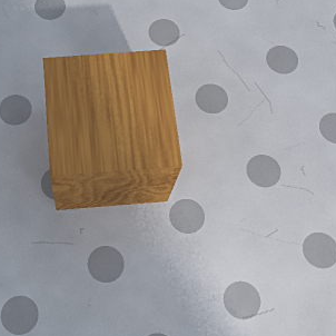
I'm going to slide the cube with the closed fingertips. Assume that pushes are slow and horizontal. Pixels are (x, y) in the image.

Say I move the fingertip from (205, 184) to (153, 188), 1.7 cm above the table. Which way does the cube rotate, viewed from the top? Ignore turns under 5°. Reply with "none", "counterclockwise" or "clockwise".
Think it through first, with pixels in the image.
In the image, it goes mostly left.
The center of mass is at (108, 133). Projected to the push's height, it's at (107, 143).
The push's line passes below the center of mass.
Pushing left, below the center of mass, turns it clockwise.
Answer: clockwise
